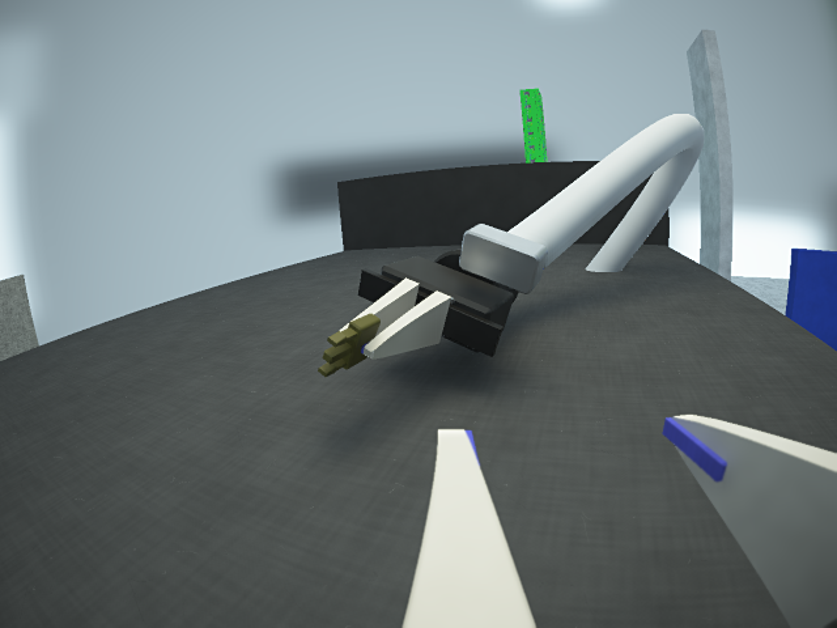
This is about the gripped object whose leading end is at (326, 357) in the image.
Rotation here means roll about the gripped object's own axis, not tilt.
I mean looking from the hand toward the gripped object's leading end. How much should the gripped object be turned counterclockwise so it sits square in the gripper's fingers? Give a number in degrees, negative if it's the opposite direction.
-11
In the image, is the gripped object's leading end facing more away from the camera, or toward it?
Toward
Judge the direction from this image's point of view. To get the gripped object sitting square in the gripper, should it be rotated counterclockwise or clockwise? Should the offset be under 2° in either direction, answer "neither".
Counterclockwise
